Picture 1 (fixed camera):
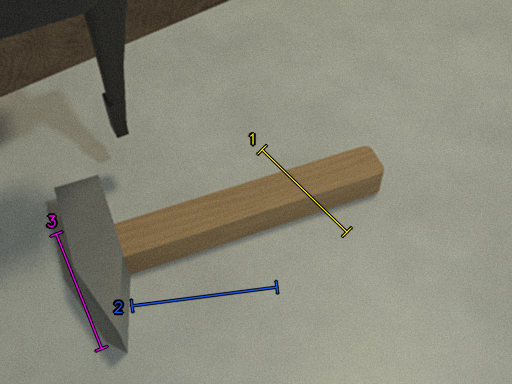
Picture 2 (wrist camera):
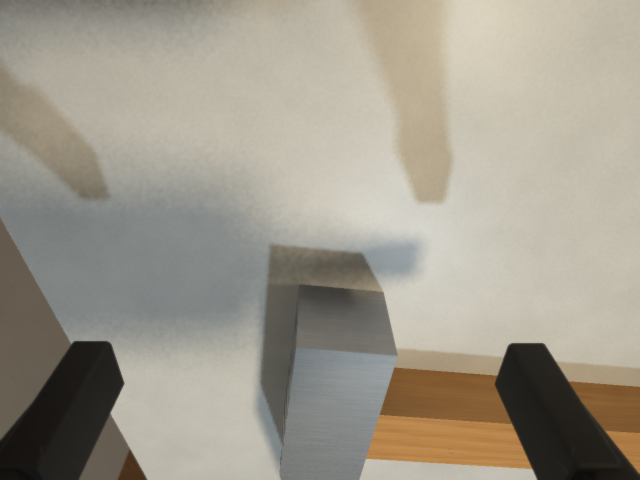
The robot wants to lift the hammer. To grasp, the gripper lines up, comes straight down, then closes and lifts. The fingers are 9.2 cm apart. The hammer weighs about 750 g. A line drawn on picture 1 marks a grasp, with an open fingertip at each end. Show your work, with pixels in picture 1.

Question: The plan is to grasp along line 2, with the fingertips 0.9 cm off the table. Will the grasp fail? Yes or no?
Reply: Open fingertips: (132, 305) and (276, 287)
Way in: a finger hits the hammer at (121, 280).
Answer: Yes
